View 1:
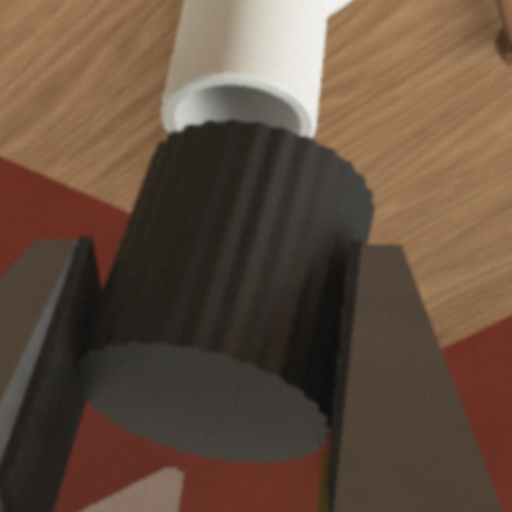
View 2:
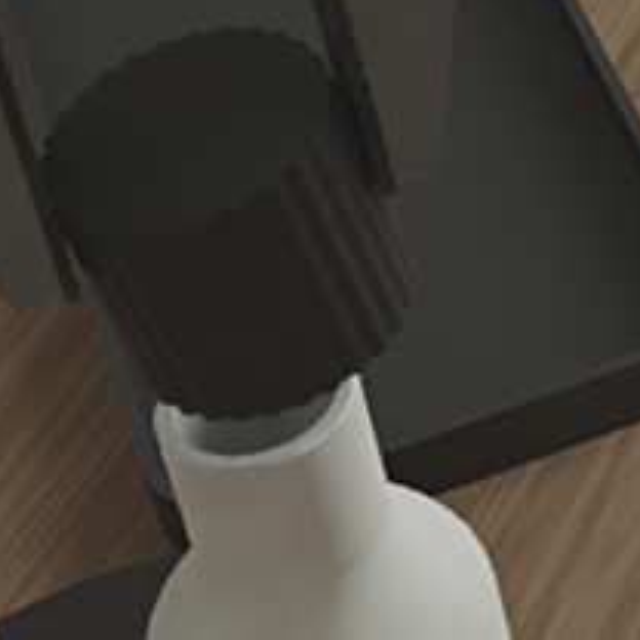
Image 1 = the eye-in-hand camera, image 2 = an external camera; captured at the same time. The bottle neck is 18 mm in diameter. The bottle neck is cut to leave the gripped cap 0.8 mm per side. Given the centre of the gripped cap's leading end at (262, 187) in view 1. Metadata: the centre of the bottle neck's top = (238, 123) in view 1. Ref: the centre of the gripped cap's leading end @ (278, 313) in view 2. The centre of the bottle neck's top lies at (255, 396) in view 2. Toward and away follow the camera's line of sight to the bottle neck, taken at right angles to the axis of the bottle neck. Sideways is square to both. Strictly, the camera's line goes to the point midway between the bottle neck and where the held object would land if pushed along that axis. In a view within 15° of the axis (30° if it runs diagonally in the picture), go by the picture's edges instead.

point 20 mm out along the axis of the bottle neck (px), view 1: (212, 286)
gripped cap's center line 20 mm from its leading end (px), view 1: (211, 367)
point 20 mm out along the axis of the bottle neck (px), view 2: (207, 236)
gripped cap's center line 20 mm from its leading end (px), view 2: (200, 159)
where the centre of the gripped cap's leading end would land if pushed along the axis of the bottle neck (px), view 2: (297, 380)
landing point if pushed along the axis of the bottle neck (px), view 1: (271, 122)
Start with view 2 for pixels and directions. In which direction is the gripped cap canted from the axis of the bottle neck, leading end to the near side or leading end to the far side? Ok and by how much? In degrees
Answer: far side, 0.5 degrees
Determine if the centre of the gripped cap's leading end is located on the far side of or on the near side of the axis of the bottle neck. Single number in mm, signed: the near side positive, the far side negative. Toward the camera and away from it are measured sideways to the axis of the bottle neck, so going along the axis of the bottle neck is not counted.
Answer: -0.4
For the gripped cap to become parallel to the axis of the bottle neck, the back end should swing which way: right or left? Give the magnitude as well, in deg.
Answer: right, 7.7 degrees
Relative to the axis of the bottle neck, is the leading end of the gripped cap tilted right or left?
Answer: right
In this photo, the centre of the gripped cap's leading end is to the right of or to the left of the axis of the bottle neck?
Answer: right
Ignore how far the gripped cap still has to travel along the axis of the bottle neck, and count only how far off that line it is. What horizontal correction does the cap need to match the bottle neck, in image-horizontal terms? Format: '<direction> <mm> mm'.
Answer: left 3.9 mm
